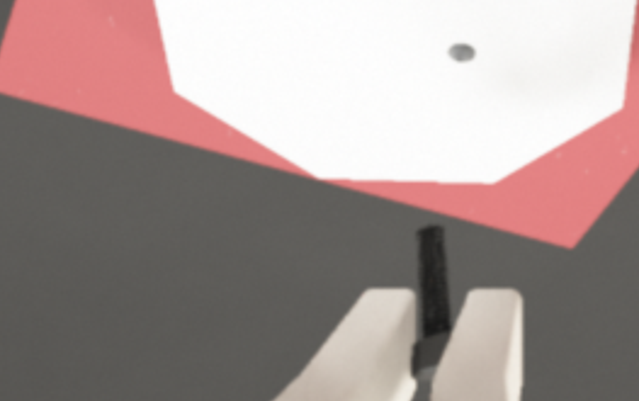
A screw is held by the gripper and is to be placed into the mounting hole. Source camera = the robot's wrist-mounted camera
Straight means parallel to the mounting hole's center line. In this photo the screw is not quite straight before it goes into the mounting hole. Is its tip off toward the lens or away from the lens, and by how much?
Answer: Toward the lens, 16°
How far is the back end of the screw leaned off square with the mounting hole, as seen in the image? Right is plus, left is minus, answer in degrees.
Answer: 15°
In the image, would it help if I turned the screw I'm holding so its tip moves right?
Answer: Yes
